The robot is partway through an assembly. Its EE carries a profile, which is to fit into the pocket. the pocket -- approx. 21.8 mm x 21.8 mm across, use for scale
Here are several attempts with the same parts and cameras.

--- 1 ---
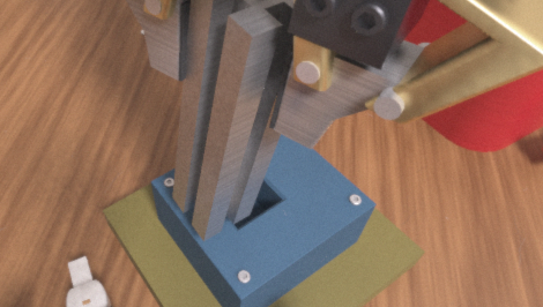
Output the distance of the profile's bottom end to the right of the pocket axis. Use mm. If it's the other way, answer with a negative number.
-11.5
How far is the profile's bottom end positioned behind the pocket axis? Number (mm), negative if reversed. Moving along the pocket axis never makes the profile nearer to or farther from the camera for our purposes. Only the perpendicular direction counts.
-12.3
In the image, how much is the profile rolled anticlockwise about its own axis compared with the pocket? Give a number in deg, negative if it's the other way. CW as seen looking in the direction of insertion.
-1
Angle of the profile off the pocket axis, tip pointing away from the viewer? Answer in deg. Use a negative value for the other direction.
+1
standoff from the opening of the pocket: 8.9 mm

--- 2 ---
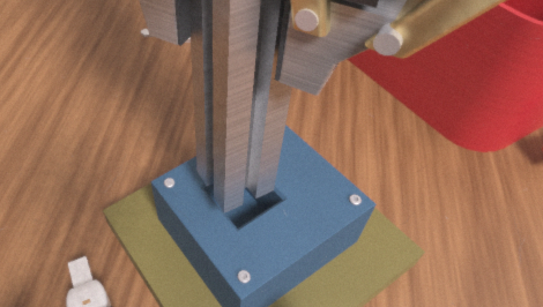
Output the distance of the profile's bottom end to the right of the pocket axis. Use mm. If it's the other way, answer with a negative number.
-3.2
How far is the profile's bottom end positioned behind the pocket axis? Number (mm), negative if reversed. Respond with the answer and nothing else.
-3.9
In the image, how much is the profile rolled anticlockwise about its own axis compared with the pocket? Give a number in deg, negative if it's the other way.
-8
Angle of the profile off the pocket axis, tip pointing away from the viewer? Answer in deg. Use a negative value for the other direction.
0
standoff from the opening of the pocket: 13.1 mm

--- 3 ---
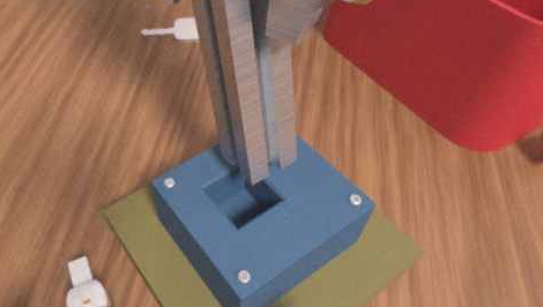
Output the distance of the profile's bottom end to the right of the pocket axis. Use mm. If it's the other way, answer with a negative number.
+4.7
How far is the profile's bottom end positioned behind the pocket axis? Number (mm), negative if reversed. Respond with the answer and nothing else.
+8.6
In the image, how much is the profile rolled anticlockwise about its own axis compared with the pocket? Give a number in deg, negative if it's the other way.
-4
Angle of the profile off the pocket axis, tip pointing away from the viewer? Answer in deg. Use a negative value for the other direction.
-8
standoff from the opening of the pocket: 11.6 mm
